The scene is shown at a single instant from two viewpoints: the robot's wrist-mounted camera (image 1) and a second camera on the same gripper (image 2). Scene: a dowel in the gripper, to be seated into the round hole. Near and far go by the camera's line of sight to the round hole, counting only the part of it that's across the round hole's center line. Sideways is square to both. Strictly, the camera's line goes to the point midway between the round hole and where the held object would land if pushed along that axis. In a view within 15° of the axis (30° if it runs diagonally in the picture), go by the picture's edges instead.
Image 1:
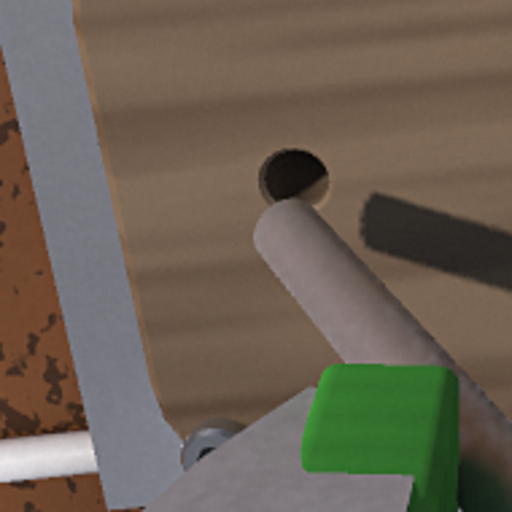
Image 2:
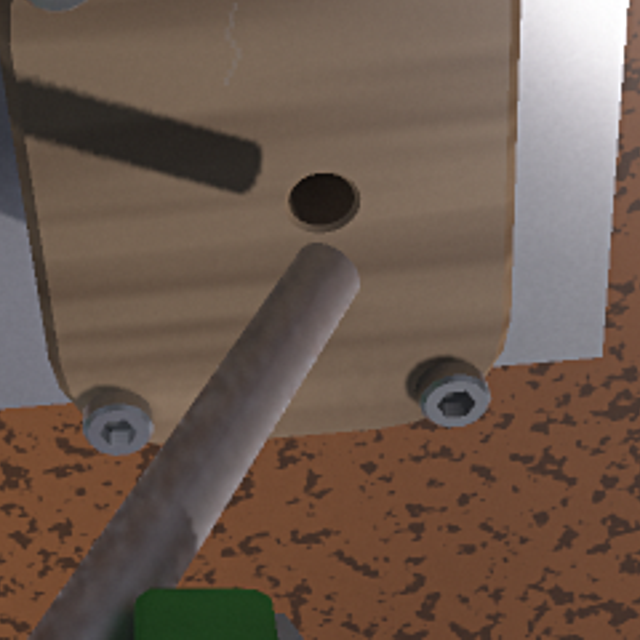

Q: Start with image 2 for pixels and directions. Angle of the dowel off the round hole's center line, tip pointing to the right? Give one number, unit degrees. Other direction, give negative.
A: 32

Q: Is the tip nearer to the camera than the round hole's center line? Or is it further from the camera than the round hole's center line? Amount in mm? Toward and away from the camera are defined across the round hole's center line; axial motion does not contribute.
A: 0.3 mm nearer

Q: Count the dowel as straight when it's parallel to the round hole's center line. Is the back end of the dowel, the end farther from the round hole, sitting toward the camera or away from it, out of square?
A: Toward the camera

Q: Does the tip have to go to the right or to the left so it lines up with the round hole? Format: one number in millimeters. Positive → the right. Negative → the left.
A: 1.0
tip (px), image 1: [286, 229]
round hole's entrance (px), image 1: [295, 182]
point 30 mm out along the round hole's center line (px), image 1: [185, 411]
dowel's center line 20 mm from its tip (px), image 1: [397, 360]
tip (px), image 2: [327, 272]
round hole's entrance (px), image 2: [322, 202]
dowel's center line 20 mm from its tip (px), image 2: [204, 459]
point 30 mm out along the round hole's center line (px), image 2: [412, 534]
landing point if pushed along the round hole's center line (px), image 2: [310, 202]
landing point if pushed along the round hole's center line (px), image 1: [308, 182]
